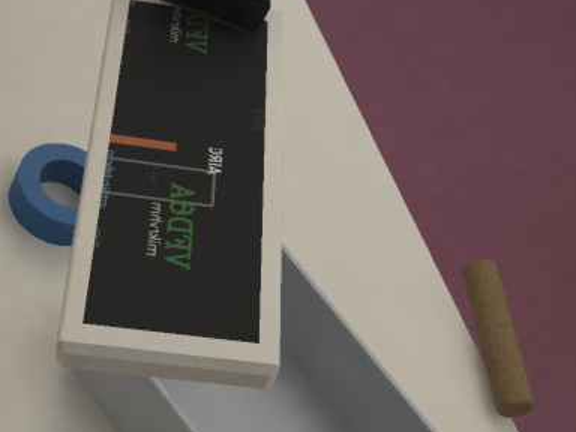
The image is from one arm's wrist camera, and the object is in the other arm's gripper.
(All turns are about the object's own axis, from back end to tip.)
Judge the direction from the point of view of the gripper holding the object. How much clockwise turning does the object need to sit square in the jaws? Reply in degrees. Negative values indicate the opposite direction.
-16
